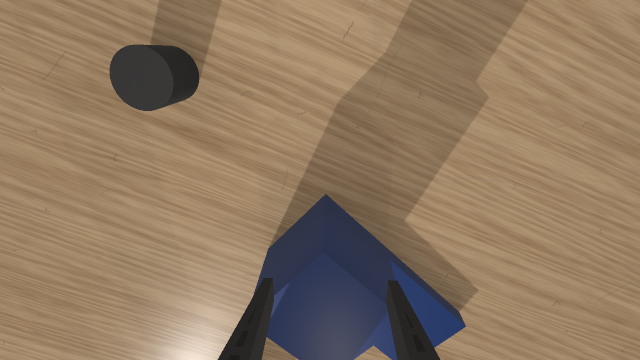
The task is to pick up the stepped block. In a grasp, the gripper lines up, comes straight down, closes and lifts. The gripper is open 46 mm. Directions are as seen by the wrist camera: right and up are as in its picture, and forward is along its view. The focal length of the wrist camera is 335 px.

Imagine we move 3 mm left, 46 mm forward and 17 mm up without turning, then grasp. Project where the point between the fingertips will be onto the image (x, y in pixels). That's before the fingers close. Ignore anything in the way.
(321, 230)

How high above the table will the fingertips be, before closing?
31 mm

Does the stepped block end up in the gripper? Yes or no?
No

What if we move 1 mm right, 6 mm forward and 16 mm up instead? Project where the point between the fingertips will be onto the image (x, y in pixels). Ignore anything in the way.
(331, 246)

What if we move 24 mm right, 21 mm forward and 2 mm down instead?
(379, 278)

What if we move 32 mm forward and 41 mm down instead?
(328, 351)
